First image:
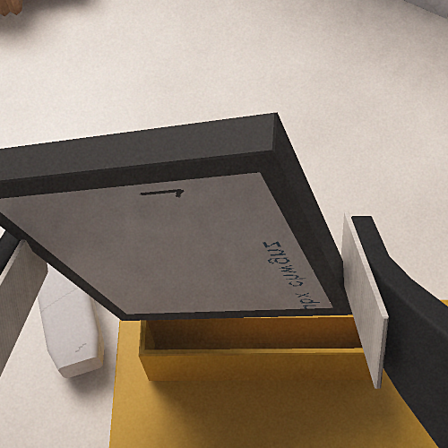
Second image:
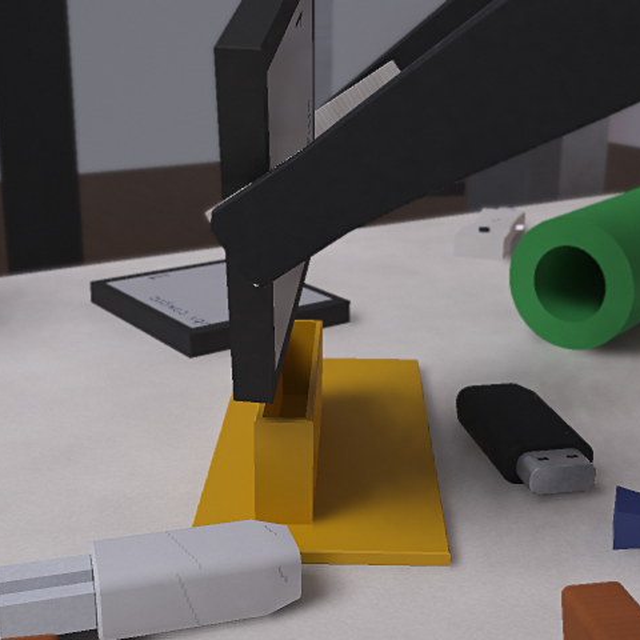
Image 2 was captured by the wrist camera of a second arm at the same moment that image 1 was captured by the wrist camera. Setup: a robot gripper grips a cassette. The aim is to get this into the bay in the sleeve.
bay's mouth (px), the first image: (260, 333)
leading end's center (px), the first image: (232, 304)
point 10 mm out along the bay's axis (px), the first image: (261, 318)
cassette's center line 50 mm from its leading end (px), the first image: (144, 201)
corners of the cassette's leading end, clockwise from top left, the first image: (127, 294), (353, 285), (353, 315), (122, 321)
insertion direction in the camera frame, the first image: [0.05, 0.53, 0.85]
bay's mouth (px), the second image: (292, 363)
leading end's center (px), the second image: (278, 314)
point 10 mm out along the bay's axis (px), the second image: (292, 318)
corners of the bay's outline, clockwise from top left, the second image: (282, 321), (316, 321), (305, 418), (262, 417)
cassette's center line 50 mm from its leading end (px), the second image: (272, 79)
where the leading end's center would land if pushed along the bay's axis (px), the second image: (278, 374)
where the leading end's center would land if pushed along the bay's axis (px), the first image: (233, 324)
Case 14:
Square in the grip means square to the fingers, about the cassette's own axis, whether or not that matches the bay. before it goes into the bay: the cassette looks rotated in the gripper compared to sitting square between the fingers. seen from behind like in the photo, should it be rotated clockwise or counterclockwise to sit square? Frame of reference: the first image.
counterclockwise
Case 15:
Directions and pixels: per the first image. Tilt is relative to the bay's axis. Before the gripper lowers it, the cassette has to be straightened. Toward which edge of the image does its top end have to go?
Right
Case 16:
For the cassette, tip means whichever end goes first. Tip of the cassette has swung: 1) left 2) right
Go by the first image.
2
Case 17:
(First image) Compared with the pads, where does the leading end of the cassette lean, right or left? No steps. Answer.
right
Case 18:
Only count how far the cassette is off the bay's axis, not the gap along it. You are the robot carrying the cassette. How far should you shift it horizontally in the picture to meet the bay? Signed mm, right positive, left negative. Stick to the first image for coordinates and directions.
+7 mm
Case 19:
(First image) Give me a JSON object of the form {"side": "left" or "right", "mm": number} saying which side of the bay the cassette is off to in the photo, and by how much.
{"side": "left", "mm": 7}
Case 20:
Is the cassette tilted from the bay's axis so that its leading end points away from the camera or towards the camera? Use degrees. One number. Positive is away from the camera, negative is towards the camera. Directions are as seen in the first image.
1
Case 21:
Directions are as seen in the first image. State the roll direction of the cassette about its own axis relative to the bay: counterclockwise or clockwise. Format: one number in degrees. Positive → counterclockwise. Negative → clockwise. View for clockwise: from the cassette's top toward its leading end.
-6
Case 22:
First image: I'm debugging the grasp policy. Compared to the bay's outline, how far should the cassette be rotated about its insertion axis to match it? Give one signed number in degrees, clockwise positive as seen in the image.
-6°
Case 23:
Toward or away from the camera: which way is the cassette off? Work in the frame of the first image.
Away from the camera
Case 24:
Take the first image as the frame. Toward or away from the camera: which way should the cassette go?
Toward the camera
